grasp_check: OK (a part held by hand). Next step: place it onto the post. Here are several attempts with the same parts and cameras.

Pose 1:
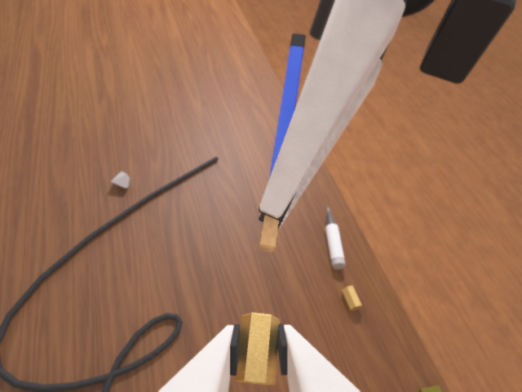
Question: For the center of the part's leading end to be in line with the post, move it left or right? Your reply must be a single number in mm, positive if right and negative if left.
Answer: -2
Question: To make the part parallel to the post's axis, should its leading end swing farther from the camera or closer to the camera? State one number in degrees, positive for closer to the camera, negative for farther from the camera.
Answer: 4
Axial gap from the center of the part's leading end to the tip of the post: 27 mm

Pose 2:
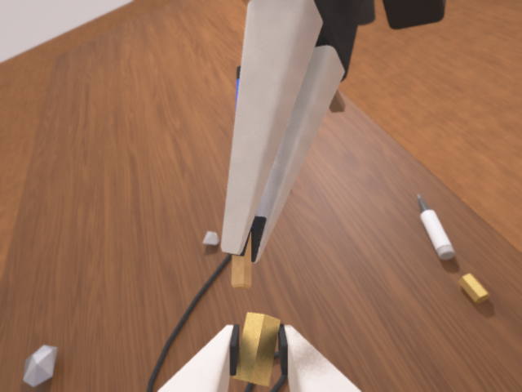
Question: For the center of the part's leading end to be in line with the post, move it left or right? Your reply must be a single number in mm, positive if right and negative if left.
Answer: -9
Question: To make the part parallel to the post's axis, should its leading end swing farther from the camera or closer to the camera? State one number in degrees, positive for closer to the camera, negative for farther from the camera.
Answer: 1
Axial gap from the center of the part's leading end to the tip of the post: 13 mm

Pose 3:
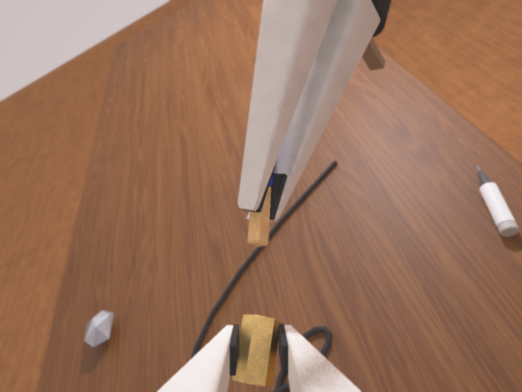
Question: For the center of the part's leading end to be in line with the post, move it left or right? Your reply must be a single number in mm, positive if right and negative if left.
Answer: -4
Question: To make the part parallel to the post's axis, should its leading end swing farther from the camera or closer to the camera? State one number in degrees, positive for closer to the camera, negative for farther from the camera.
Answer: 0
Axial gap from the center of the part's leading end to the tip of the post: 28 mm

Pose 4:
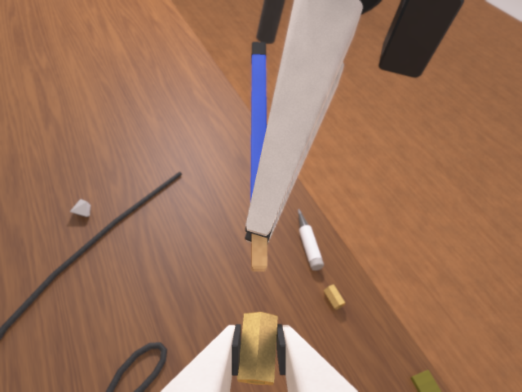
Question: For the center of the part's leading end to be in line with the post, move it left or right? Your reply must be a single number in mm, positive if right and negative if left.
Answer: -1
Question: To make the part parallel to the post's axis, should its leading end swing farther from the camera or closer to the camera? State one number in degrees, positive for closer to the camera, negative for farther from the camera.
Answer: 7
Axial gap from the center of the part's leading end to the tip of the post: 17 mm

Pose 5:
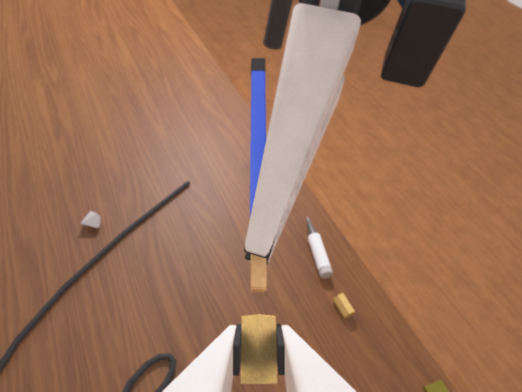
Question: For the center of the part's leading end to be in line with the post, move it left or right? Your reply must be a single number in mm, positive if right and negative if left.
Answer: 0
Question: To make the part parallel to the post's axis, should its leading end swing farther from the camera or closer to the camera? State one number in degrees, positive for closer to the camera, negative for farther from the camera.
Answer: 0
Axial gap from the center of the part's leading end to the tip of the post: 10 mm

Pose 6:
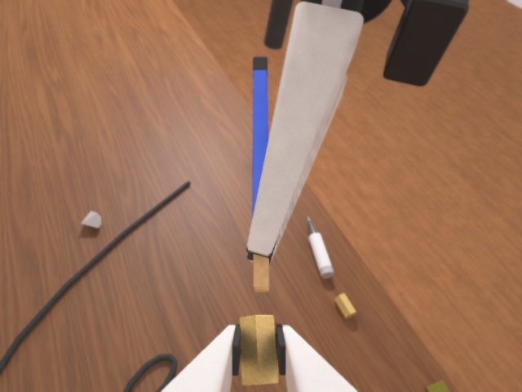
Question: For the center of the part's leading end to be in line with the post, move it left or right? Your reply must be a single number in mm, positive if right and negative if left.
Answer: 1
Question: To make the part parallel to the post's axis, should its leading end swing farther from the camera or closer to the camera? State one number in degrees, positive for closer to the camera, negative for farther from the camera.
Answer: -1
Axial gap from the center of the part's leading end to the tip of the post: 10 mm

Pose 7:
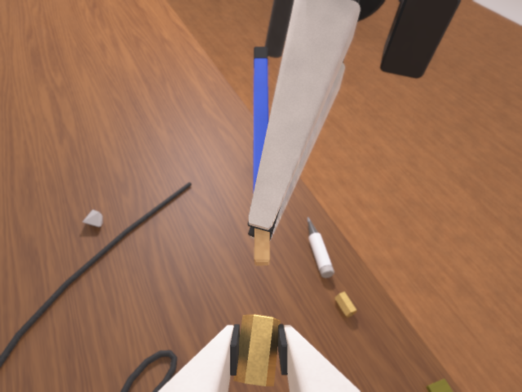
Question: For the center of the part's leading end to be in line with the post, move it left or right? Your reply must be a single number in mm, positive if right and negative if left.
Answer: 0
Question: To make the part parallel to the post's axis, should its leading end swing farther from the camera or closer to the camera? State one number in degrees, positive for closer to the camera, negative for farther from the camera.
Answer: -4
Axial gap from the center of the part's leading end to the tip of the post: 20 mm

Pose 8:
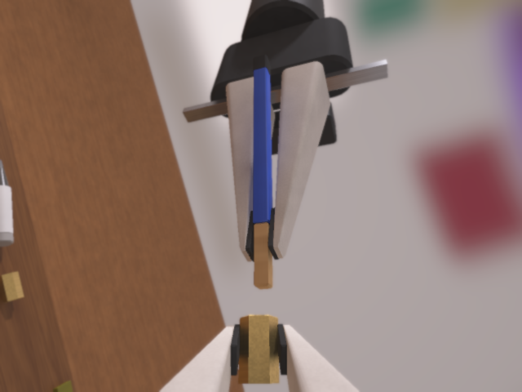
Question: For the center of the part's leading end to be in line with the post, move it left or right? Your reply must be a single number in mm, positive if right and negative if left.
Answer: 2
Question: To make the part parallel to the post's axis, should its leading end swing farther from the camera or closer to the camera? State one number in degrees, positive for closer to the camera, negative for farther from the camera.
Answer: 0
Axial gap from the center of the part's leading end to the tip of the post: 11 mm
